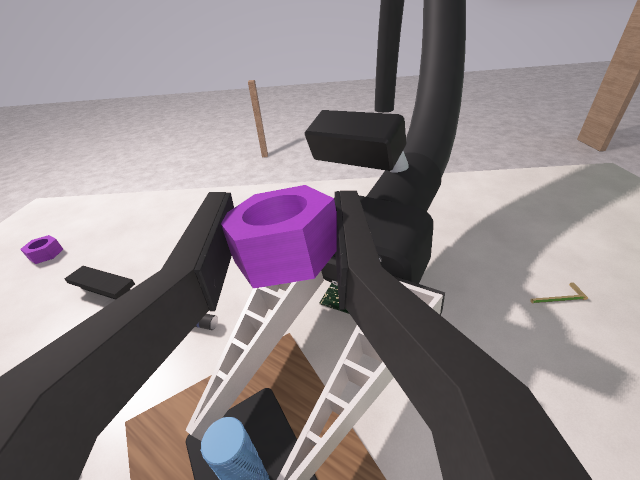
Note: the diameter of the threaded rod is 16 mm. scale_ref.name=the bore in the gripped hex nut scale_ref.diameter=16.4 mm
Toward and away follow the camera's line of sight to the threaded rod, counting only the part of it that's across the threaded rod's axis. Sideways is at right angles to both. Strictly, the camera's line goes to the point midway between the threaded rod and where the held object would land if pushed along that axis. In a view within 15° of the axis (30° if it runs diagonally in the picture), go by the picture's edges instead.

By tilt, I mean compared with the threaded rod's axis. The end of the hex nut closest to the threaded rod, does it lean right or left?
It leans right.
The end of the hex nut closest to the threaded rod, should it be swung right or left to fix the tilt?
It should be swung left.
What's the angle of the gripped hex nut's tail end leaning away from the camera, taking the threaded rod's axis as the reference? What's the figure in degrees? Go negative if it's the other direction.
8
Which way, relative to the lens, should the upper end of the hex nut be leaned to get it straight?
Toward the lens
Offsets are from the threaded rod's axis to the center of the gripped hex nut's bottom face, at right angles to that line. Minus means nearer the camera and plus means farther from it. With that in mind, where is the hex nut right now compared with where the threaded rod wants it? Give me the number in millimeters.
+3.3 mm
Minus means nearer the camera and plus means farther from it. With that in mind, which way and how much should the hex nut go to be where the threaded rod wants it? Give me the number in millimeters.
-3.3 mm
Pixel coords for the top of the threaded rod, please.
(222, 439)
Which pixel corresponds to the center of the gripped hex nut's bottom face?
(287, 254)
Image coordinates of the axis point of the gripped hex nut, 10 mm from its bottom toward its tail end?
(278, 221)
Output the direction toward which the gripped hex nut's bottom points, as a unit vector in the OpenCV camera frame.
[0.19, 0.84, 0.51]
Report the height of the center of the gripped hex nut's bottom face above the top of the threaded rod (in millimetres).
67.5
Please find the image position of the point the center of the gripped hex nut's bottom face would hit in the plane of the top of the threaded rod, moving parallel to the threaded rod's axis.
(309, 383)
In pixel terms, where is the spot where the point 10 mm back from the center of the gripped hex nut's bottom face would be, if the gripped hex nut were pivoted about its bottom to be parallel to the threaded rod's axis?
(282, 223)
